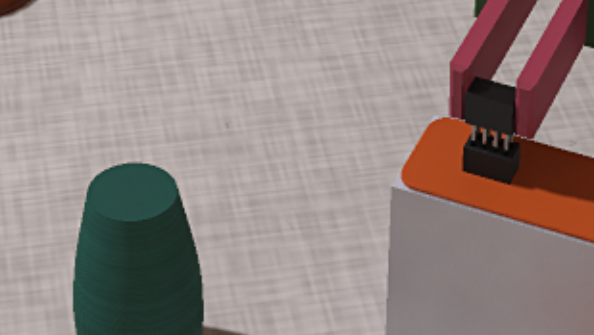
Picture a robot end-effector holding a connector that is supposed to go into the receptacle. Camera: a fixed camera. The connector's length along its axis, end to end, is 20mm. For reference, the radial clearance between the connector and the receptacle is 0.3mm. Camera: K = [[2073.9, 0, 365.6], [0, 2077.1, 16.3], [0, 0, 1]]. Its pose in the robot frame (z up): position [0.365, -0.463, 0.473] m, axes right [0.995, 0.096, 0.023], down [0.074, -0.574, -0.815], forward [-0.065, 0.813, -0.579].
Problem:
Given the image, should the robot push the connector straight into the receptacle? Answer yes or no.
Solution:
Yes. It's lined up and straight, so push it straight in.
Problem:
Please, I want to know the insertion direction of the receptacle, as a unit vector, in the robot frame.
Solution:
[0.02, 0.08, -1.00]
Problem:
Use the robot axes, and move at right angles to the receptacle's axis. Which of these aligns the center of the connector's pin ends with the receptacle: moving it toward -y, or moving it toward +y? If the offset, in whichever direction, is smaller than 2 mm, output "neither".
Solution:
neither
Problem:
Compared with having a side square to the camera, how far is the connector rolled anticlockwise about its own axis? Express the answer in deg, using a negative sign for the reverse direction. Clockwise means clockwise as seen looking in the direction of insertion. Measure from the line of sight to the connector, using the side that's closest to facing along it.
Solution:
-19.2
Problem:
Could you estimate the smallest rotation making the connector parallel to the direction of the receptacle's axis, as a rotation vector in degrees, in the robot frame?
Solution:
[0, 0, 0]
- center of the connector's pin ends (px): (492, 140)
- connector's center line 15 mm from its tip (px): (493, 103)
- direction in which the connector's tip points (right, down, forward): [0.01, 0.77, 0.64]
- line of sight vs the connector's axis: 47.1°
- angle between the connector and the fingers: 90.0°
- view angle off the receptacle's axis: 46.9°
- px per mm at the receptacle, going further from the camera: 2.3
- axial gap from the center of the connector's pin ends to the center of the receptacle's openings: 2 mm
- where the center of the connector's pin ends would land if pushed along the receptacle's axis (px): (491, 145)
